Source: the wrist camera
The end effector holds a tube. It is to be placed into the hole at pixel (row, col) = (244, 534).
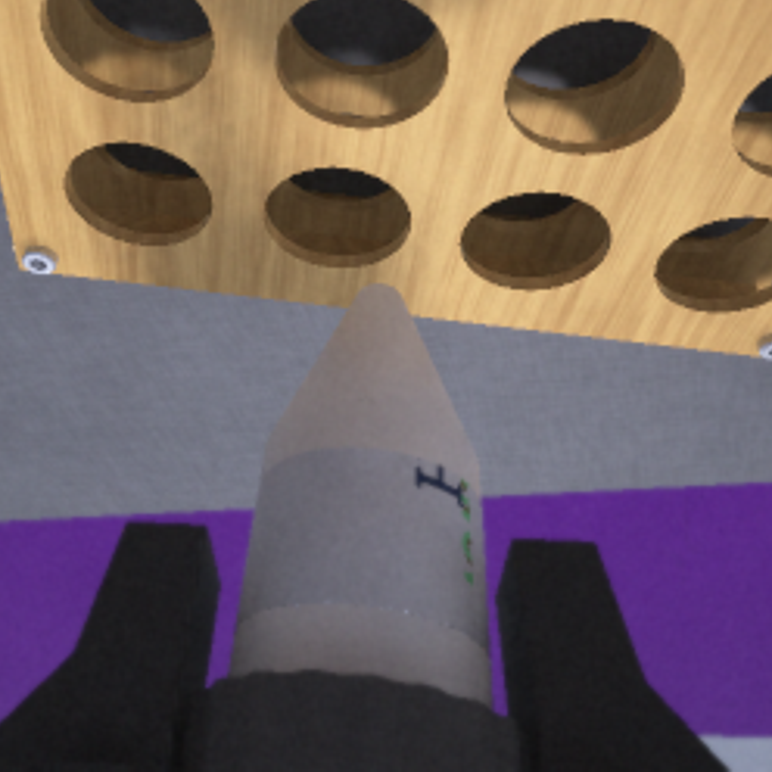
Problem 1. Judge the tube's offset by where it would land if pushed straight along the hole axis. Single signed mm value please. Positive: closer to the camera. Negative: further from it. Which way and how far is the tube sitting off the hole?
17.7
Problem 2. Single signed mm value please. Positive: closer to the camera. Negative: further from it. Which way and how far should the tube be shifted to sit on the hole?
-17.7
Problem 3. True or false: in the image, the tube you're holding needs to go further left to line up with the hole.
False
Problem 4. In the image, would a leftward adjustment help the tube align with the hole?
No
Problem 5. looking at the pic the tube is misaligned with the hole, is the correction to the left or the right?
to the right
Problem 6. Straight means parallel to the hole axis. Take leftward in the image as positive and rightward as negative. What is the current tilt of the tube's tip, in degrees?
-2°
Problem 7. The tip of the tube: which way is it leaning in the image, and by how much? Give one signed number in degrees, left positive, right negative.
-2°
